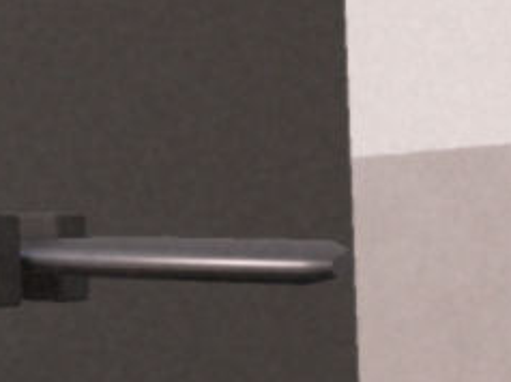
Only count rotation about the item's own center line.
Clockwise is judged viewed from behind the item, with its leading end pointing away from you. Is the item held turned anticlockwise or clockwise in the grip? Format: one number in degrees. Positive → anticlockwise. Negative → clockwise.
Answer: -15
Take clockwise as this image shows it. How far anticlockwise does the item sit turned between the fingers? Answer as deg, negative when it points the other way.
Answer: 15
